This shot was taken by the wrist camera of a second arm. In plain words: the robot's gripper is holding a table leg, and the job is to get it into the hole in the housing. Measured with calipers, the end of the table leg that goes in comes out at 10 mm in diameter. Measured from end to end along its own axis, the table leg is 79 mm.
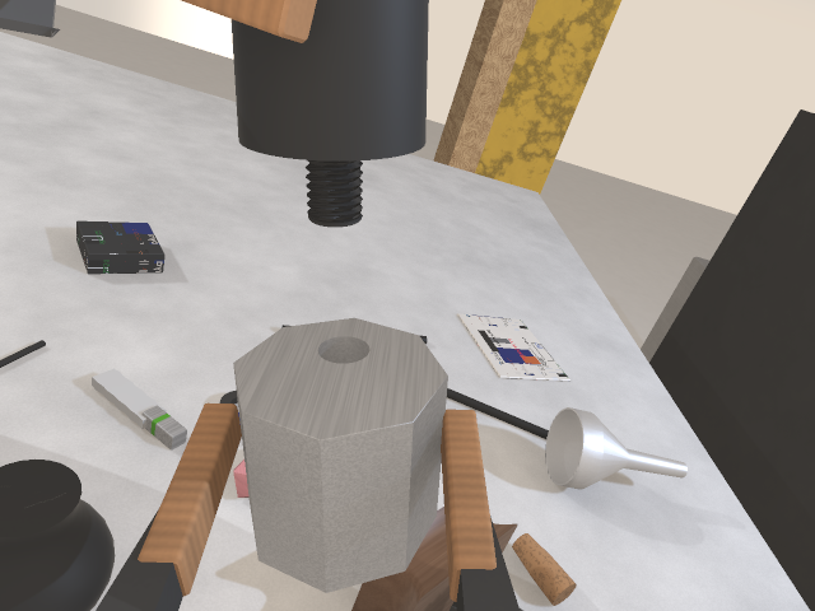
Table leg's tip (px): [335, 218]
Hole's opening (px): [343, 349]
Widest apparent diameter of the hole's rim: 52 px
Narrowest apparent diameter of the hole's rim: 27 px
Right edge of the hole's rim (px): [369, 348]
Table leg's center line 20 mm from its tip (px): [333, 102]
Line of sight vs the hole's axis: 58°
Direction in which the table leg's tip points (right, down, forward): [-0.04, 0.89, 0.46]
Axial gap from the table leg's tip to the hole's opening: 29 mm
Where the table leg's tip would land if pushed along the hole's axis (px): [337, 355]

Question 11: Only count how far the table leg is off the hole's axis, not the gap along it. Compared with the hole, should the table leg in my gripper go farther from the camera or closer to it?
It should go farther from the camera.
